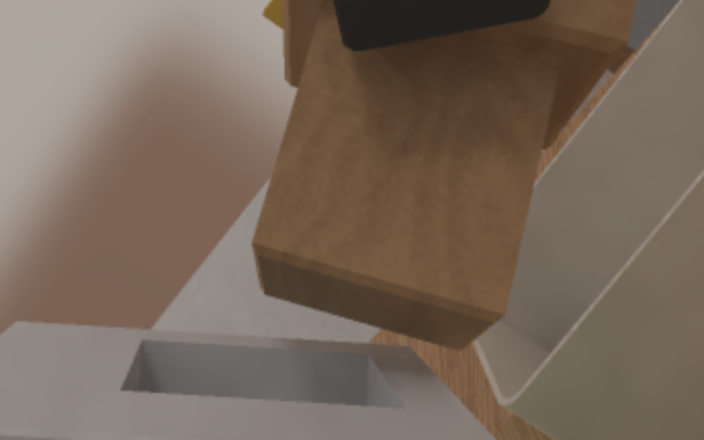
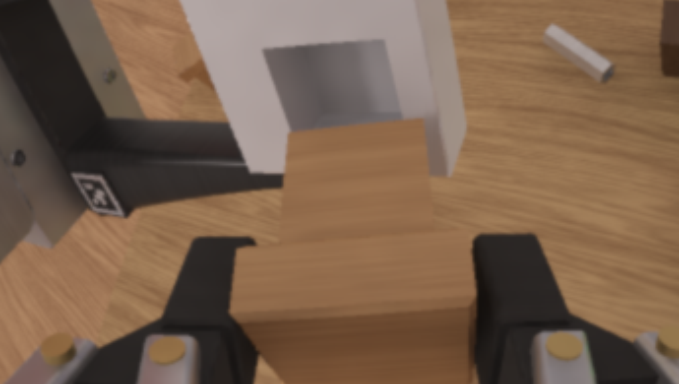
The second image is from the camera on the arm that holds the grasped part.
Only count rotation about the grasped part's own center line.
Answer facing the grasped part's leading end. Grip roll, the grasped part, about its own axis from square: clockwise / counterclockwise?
clockwise
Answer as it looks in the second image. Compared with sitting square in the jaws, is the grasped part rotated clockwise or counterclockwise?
counterclockwise
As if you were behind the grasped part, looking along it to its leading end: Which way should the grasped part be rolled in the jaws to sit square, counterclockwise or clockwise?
clockwise
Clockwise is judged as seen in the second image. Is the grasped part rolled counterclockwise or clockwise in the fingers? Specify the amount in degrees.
7.9 degrees counterclockwise
